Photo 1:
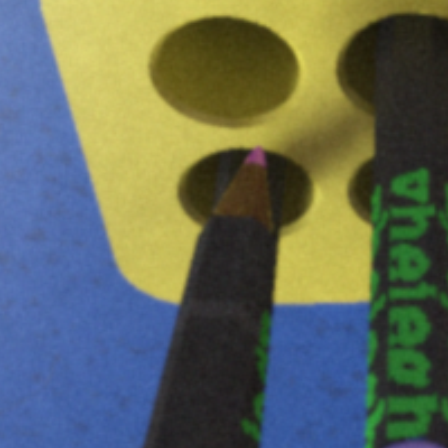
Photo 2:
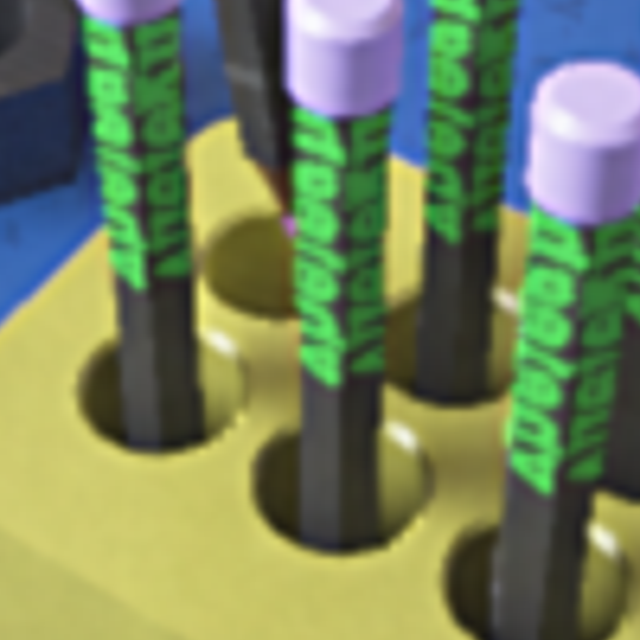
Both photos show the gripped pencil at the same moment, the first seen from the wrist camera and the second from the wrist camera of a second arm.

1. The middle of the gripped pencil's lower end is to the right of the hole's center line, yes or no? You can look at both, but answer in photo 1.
Yes
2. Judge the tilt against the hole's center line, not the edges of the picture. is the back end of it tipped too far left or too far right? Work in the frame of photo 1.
left
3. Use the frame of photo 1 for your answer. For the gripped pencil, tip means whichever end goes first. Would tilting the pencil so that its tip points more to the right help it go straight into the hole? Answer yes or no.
no
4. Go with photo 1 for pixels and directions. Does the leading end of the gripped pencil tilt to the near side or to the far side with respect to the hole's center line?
Near side
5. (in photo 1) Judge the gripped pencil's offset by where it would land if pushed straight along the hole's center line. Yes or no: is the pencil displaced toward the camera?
No
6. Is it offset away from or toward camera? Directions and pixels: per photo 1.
Away
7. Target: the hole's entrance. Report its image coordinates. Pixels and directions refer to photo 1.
(228, 74)
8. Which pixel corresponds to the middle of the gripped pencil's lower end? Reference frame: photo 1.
(259, 147)
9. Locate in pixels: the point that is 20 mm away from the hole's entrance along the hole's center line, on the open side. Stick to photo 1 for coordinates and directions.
(209, 202)
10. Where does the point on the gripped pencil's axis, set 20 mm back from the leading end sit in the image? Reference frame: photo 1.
(225, 293)
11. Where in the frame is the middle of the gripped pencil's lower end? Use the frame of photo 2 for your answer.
(296, 230)
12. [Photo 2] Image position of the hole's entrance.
(280, 260)
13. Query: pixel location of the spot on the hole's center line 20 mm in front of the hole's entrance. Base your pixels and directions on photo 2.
(278, 126)
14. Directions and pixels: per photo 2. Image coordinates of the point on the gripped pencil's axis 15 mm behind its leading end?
(278, 125)
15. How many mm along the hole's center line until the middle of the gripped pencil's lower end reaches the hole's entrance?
9.3 mm
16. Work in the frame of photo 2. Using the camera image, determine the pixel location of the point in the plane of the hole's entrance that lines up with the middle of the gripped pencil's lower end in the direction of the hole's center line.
(296, 291)
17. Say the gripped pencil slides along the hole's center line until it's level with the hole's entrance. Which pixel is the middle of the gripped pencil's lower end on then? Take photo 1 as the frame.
(265, 91)
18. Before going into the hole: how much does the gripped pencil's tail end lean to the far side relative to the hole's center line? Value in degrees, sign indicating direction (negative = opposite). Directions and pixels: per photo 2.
1
